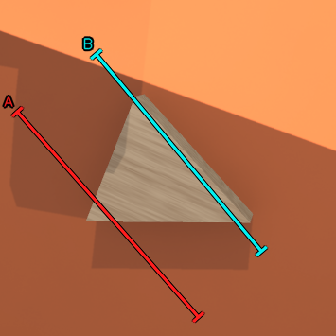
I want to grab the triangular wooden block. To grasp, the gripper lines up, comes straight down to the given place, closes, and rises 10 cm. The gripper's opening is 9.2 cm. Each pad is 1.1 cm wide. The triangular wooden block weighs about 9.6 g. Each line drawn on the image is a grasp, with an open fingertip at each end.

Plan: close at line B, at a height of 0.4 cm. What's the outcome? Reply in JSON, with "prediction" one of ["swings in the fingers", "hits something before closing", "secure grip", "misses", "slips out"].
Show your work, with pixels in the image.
Open fingertips: (96, 54) and (261, 251)
Way in: clear.
The fingers overlap it by 0.8 cm from their tips.
Width at the pads: 5.6 cm
Once gripped, the pads press on it about 15° from head-on.
Weight: about 9.6 g
Center of mass: (161, 177), 1.2 cm horizontally from the middle of where it's gripped
The pads can hold that.
Answer: {"prediction": "secure grip"}
